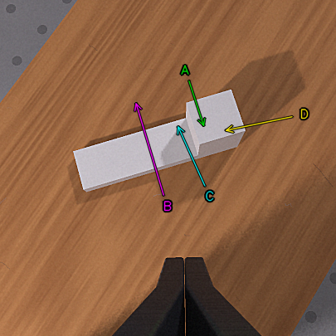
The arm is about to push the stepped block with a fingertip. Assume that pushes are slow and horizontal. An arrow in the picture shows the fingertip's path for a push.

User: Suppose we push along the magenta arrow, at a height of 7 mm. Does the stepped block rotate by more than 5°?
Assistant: Yes.
